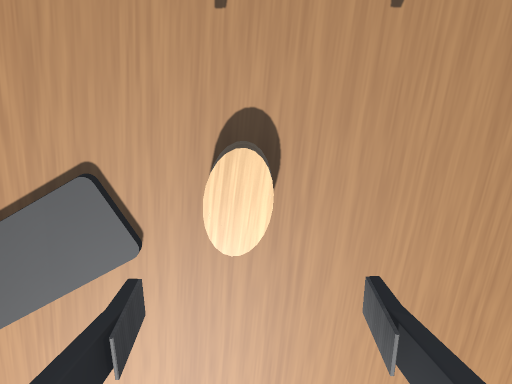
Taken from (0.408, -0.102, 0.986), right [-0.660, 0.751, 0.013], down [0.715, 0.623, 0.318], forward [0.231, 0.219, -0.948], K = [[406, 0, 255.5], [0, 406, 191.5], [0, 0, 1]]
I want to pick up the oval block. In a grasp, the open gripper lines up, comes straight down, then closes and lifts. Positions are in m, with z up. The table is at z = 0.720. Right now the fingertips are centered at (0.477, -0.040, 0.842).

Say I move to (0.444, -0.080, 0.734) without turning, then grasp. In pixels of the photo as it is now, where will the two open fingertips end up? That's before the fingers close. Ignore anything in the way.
(166, 126) and (311, 125)

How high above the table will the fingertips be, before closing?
0.014 m

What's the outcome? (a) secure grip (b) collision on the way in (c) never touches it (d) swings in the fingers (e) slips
c

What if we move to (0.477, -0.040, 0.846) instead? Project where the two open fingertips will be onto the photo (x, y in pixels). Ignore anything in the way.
(141, 302) and (366, 300)

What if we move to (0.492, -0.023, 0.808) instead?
(170, 298) and (348, 296)
